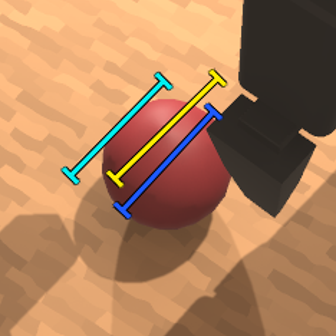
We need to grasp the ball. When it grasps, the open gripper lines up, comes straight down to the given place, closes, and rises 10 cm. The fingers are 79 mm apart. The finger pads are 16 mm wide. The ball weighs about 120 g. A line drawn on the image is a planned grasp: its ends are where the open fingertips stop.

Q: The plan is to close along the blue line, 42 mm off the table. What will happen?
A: It's held firmly, and lifts cleanly.
